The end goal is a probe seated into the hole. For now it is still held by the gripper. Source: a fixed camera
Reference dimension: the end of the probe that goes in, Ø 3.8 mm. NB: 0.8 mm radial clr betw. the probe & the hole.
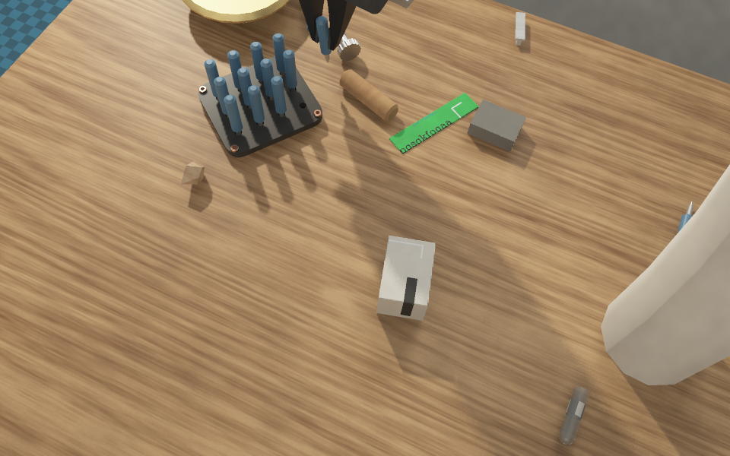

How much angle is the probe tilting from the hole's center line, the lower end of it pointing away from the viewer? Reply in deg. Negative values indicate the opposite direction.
4
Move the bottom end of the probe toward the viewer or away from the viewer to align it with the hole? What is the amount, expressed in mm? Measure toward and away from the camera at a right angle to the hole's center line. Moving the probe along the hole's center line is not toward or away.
toward, 32 mm
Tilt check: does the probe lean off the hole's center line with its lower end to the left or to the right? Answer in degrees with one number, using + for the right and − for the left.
4
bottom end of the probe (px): (327, 62)
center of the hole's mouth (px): (302, 105)
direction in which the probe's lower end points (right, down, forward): [0.04, 0.38, 0.93]
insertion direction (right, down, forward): [-0.03, 0.44, 0.90]
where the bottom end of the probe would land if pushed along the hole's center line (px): (328, 71)
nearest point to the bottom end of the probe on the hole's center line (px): (302, 96)
